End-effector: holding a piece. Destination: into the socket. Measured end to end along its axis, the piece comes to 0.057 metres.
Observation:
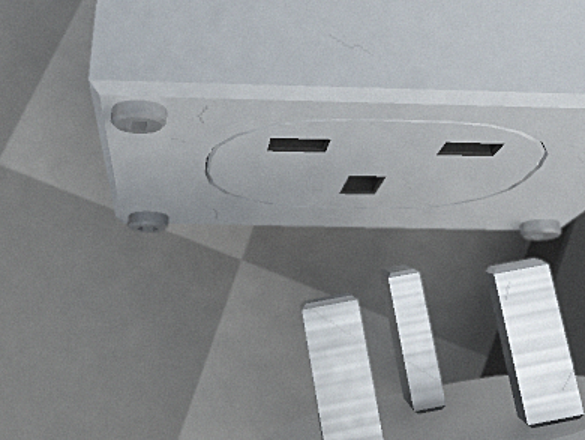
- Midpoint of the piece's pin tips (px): [407, 273]
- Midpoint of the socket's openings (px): [371, 169]
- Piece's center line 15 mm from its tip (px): [434, 406]
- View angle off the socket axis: 73.5 deg
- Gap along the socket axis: 14.1 mm
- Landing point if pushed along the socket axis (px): [398, 160]
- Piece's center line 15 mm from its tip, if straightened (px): [418, 411]
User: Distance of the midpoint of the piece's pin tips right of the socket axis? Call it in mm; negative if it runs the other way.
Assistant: 3.7
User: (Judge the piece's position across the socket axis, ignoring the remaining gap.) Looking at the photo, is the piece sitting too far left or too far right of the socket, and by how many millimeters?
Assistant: Too far right, 3.7 mm
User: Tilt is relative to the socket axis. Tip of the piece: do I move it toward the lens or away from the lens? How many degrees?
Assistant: Away from the lens, 16.8°
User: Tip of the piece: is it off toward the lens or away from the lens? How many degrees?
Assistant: Toward the lens, 16.8°
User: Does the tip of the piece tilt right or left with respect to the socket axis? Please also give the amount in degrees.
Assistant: Left, 7.4 deg
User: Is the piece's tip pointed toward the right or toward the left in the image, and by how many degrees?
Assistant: Toward the left, 7.4°
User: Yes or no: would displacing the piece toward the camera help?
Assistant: No
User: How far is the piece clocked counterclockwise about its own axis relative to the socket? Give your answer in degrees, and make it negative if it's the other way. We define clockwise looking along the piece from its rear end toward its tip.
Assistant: 4.5
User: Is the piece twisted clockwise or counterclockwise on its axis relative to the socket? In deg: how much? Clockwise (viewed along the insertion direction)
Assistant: Counterclockwise, 4.5 deg
